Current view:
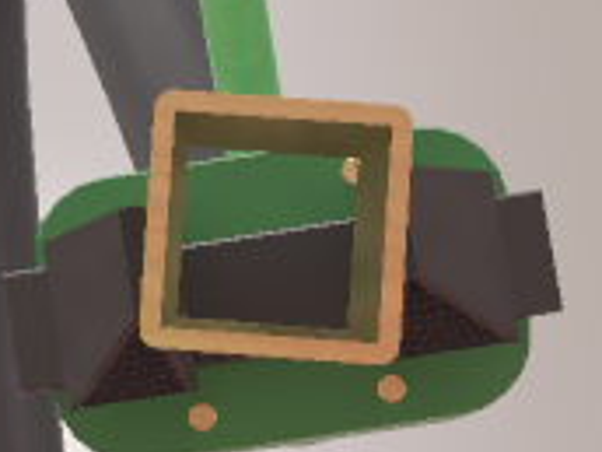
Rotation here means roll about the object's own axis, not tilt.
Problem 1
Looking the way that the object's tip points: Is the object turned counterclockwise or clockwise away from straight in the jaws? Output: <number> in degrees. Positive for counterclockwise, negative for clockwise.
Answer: 13
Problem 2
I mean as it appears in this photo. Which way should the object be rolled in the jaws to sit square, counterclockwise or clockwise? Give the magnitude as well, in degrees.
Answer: Counterclockwise, 13°
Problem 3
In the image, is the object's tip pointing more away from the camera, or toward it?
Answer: Toward
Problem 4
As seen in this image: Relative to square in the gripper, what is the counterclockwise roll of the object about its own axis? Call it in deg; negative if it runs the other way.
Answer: -13
